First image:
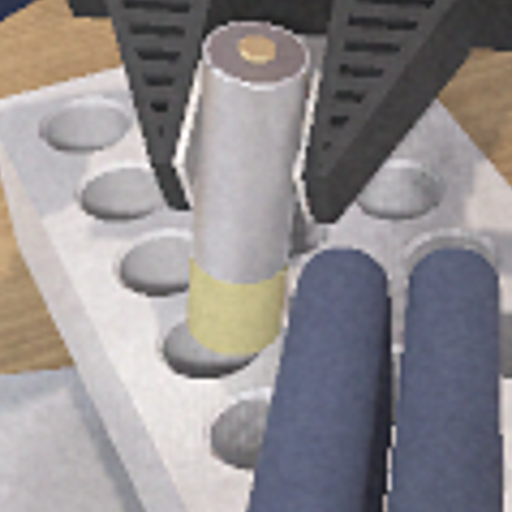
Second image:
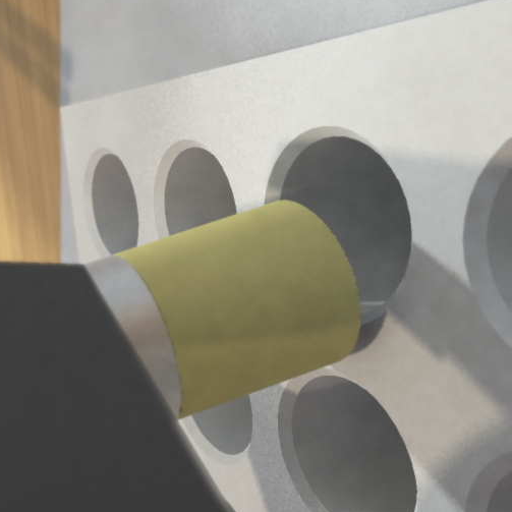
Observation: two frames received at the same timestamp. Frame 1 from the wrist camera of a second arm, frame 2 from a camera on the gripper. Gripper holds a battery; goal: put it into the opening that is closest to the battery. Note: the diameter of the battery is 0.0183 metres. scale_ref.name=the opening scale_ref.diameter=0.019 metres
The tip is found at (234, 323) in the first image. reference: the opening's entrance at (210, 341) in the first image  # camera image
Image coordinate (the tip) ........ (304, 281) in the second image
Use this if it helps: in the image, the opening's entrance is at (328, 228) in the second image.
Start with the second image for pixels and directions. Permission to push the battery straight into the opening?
Not yet. Swing the battery's rear end 6 degrees toward the top of the picture and 7 degrees toward the viewer, pivoting on its tip. Move the battery 4.9 mm toward the top of the picture and 1.7 mm toward the viewer. Then push it straight in.
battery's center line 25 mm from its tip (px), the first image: (242, 228)
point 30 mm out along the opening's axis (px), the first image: (191, 223)
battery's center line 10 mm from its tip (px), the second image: (220, 310)
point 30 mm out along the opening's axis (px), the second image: (68, 283)
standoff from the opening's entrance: 3.0 mm
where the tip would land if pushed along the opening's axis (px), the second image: (327, 276)
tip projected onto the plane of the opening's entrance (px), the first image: (235, 334)
